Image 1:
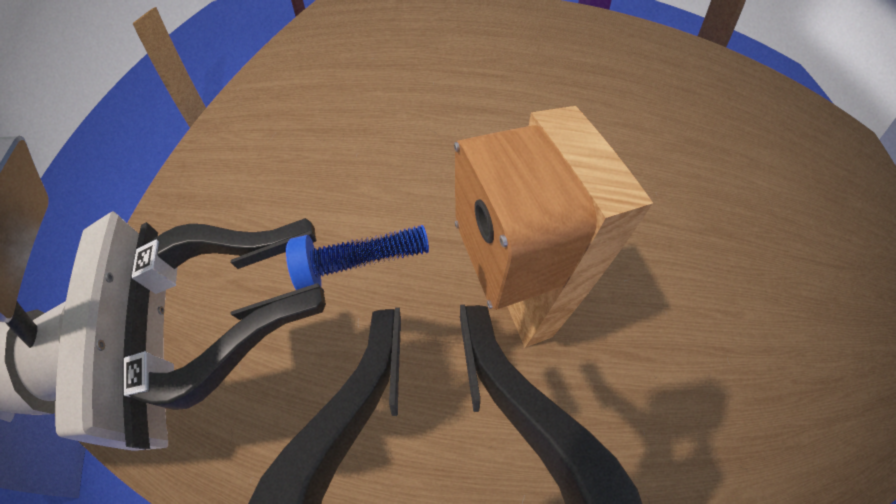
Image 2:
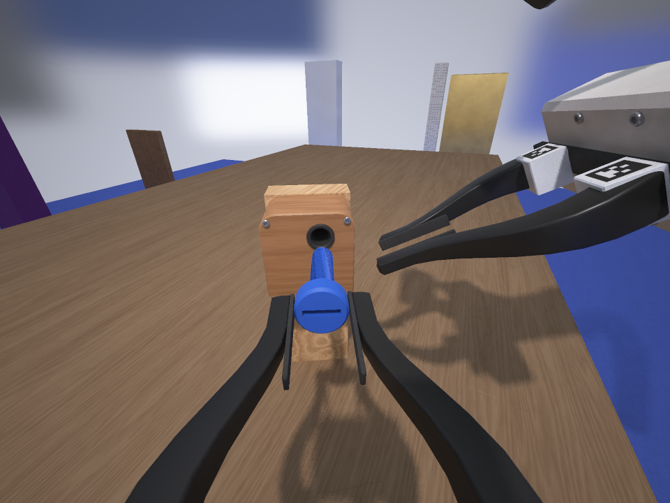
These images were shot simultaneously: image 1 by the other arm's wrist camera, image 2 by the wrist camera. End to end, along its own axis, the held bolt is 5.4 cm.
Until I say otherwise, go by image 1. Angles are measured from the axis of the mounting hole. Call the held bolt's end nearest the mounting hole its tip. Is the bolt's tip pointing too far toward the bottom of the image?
Yes
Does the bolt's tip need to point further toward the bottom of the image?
No
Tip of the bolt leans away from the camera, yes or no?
Yes
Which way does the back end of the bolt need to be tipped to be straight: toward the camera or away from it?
The back end needs to be tipped away from the camera.
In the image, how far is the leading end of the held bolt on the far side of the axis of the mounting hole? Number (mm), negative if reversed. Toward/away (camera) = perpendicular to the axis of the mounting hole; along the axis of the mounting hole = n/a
0
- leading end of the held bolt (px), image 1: [425, 238]
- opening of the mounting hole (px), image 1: [482, 222]
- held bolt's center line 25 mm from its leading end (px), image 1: [364, 252]
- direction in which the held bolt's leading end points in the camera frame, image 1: [0.96, -0.21, 0.19]
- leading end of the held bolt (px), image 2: [322, 256]
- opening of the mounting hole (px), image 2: [320, 238]
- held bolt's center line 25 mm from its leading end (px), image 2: [322, 277]
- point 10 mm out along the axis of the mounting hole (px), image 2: [321, 244]
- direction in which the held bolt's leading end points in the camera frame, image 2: [-0.04, -0.41, 0.91]
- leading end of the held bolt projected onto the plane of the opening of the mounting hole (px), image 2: [321, 237]
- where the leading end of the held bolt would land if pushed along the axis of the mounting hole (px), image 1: [482, 222]
